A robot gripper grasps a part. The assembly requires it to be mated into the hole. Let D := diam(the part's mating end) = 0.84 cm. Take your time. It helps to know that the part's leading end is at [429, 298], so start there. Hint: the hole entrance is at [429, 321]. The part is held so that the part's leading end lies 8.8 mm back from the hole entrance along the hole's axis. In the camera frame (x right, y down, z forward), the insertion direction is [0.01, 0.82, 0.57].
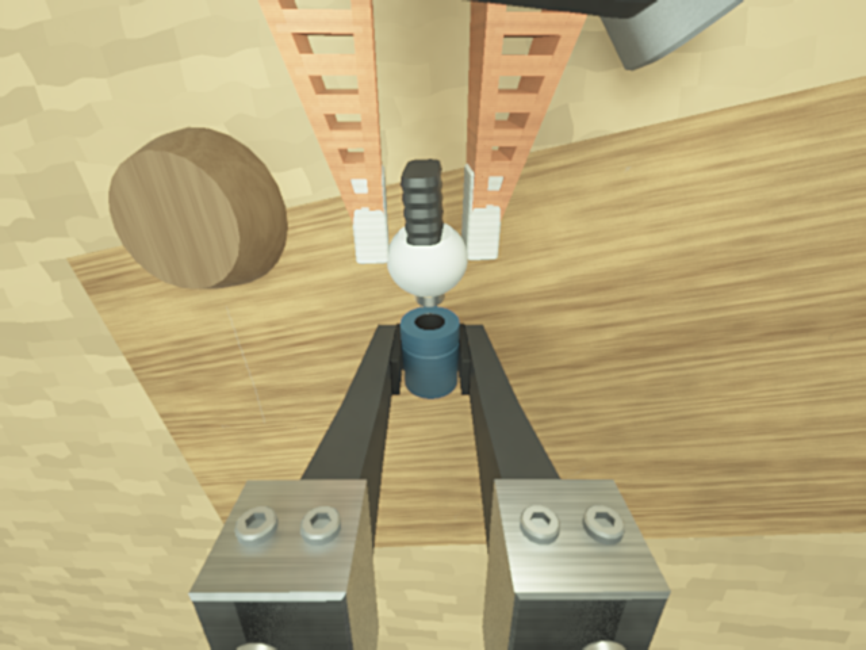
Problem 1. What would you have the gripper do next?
Tilt the part's rear end 2.1° right and 3.3° away from the camera, pivoting on its tip. Shift the part 1.6 mm away from the camera. Then guide it straight in.
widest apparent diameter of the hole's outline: 30 px
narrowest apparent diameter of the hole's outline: 17 px
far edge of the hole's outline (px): [429, 313]
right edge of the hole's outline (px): [444, 321]
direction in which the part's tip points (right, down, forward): [0.05, 0.79, 0.62]
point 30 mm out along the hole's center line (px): [427, 223]
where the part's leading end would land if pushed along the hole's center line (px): [430, 324]
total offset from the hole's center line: 1.6 mm
